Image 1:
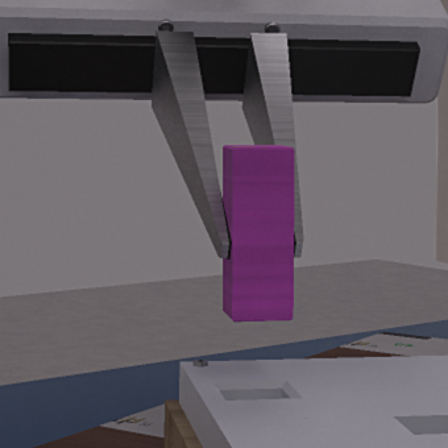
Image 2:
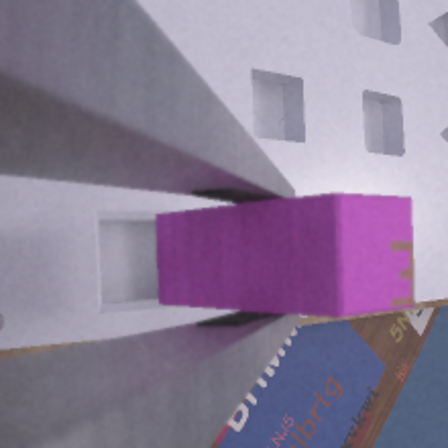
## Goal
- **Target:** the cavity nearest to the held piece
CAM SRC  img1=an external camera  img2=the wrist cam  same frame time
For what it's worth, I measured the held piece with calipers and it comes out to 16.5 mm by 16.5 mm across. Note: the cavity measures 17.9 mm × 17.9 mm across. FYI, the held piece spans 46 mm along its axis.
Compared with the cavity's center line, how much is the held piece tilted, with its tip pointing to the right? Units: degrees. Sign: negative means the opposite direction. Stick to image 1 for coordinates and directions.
0.6

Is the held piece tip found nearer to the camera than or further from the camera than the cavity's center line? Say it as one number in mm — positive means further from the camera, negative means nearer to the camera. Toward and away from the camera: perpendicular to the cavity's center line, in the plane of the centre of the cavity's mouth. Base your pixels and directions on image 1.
0.4

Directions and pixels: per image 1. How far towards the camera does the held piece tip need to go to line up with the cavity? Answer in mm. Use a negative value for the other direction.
0.4

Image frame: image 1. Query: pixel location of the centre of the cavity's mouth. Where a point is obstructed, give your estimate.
[256, 390]

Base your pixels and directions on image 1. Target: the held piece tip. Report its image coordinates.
[257, 316]

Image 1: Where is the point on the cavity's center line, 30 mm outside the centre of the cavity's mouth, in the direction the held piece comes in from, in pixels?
[257, 281]

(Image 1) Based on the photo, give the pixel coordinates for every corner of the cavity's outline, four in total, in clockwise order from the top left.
[218, 383], [281, 382], [295, 396], [229, 398]

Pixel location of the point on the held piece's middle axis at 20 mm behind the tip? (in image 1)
[257, 243]

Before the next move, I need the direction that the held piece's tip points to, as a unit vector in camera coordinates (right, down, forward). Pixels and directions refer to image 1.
[-0.01, 0.99, 0.12]

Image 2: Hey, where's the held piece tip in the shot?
[192, 258]

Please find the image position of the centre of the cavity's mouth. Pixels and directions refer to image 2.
[140, 260]

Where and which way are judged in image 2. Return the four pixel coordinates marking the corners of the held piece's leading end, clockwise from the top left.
[156, 217], [223, 217], [226, 296], [159, 301]

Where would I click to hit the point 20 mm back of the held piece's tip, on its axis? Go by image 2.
[260, 256]

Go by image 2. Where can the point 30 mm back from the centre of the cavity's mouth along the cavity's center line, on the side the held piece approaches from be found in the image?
[225, 256]

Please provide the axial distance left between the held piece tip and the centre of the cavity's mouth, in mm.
20.4

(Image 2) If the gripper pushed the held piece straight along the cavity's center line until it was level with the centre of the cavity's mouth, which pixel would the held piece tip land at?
[138, 260]

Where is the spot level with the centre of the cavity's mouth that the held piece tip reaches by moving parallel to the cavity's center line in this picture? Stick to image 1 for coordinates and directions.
[256, 389]
